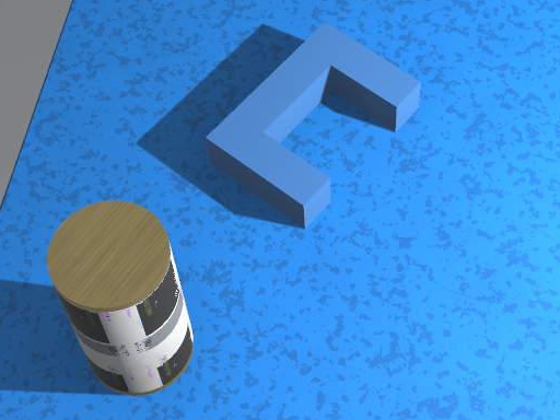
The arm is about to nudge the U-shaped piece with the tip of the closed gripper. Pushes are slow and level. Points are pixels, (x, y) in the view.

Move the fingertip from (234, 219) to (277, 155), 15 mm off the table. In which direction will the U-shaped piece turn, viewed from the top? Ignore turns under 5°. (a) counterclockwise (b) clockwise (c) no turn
c
